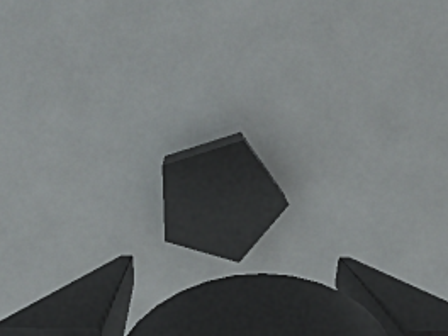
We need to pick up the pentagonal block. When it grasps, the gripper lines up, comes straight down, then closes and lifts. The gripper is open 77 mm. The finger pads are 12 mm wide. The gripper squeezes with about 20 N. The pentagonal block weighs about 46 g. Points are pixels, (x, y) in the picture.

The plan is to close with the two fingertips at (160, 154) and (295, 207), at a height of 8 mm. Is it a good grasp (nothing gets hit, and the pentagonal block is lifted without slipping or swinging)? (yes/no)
yes
